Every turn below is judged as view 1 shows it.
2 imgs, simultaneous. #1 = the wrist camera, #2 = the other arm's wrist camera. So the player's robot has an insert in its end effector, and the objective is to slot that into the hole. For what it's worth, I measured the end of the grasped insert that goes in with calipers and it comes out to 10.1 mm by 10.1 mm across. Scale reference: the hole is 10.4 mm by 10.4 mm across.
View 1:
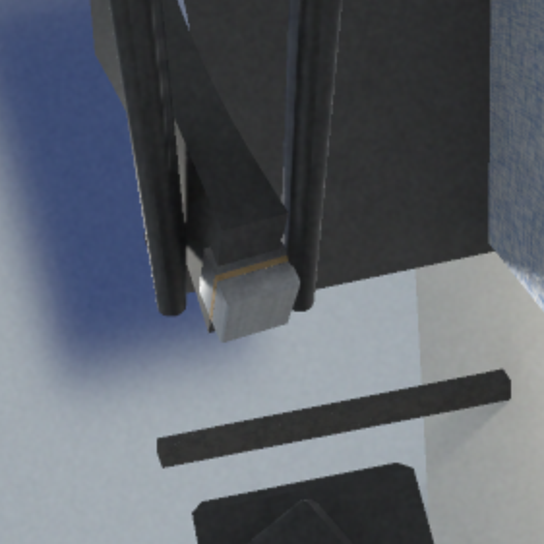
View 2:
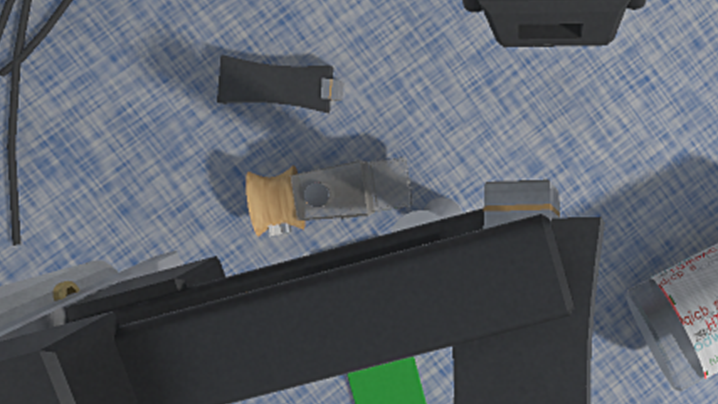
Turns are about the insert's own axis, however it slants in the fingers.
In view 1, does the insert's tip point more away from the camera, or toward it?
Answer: toward
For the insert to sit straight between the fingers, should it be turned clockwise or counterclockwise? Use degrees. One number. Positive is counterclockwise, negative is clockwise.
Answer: 7
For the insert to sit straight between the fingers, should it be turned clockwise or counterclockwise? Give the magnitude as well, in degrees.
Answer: counterclockwise, 7 deg
